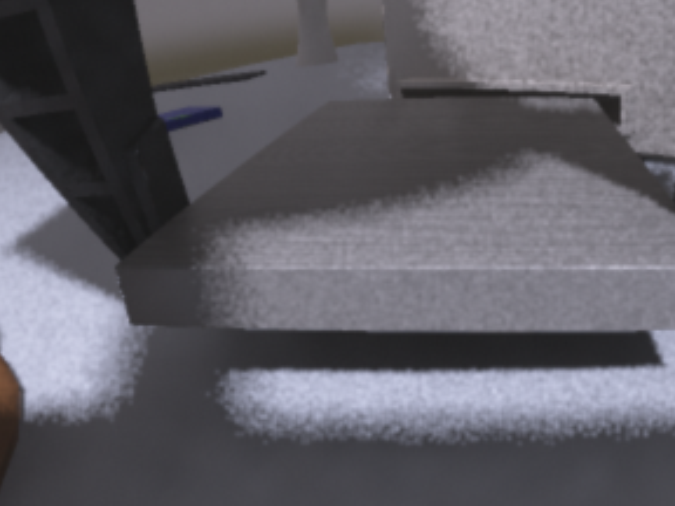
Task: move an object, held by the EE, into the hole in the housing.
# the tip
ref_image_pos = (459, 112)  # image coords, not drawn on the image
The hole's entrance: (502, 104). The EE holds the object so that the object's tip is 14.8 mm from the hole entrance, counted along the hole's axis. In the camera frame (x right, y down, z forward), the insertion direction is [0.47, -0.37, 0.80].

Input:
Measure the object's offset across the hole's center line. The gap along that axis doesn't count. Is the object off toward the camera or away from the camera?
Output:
away from the camera
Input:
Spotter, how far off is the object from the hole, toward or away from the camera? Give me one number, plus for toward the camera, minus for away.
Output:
-2.0 mm
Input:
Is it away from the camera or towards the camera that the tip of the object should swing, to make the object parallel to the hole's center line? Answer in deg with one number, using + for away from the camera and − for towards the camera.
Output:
-27
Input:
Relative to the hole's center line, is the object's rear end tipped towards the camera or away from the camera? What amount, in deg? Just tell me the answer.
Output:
towards, 27°
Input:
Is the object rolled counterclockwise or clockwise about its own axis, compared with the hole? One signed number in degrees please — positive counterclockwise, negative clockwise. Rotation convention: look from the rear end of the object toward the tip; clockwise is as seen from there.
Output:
-3
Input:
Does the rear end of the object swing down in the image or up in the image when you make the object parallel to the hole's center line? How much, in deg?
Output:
up, 9°
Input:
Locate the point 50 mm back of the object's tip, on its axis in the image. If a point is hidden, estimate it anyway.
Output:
(437, 178)
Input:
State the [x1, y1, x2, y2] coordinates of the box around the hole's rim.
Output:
[400, 87, 621, 127]
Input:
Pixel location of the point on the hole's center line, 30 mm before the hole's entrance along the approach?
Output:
(428, 130)
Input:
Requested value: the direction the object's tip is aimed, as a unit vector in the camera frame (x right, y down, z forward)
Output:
[0.00, -0.41, 0.91]
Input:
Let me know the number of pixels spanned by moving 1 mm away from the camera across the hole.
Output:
3.8
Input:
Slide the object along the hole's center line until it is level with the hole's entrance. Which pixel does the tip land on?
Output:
(493, 100)
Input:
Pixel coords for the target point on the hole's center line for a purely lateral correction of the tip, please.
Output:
(469, 115)
